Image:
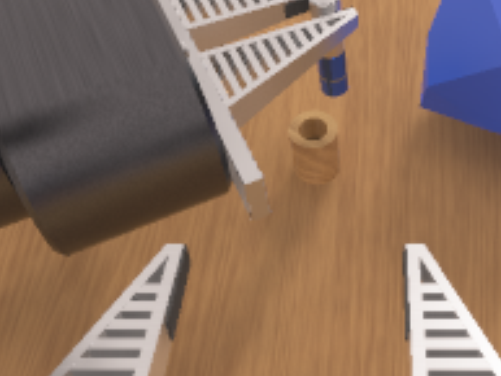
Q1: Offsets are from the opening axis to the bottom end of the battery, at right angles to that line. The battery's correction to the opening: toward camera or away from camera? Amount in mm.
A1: Toward camera, 9.2 mm.
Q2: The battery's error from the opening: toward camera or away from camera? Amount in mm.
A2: Away from camera, 9.2 mm.
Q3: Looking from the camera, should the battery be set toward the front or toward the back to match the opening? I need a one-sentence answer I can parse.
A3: It should be set toward the front.
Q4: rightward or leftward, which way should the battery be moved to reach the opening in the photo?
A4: leftward
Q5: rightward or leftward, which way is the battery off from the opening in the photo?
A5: rightward
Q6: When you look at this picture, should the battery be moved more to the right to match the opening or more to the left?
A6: left
